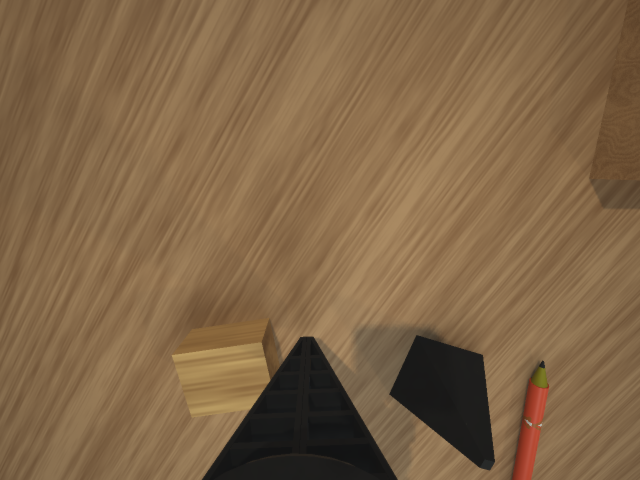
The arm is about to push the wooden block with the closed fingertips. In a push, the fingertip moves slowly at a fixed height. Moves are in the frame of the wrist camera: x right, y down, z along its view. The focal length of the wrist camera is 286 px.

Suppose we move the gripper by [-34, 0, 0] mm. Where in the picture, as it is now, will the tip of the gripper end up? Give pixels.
[253, 348]

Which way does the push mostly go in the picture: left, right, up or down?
left

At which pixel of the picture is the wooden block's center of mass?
[232, 365]

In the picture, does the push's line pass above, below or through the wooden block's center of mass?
Above it

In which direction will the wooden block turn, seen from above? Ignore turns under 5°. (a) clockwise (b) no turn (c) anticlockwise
c

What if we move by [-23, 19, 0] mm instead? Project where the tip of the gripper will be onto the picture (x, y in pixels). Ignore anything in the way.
[271, 378]
